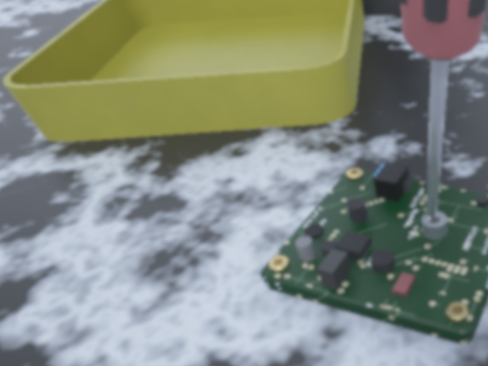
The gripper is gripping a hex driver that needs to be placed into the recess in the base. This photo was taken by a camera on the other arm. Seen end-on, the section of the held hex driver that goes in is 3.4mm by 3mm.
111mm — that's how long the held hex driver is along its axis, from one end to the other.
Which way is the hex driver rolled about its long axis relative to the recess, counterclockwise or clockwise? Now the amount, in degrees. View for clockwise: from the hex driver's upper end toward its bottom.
Hard to tell from this view: somewhere between 10 degrees clockwise and 47 degrees counterclockwise. I'd look again from closer, or from another side.

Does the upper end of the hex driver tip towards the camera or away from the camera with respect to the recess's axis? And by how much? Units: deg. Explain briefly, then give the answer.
If it were straight, the hex driver would be seen about 51° from end-on
It's seen about 33° from end-on
Its upper end leans 51 - 33 = 18° towards the camera, so its bottom points away from the camera
=> 18 degrees towards

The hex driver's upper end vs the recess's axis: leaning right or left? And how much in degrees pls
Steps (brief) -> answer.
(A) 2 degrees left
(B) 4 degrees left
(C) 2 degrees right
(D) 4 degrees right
Bottom at (431,213)
50 mm back along its center line: (439,74)
If it were straight, that would be at (420,32)
The difference has a component of 15.9 px right
At about 4.76 px/mm, that's 15.9 / 4.76 = 3.3 mm
Its upper end leans asin(3.3 / 50) = 4° that way, so its bottom points left
=> D

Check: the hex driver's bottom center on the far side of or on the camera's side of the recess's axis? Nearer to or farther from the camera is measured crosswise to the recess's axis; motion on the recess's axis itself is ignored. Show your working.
Bottom at (431,213), recess at (434,219)
Gap along the axis ≈ 5.5 mm
Pushed straight in, it lands at (432,226)
Its miss has a component of 7.5 px towards the camera
Scale that way ≈ 2.07 px/mm
Offset = 7.5 / 2.07 = 3.6 mm
=> camera's side
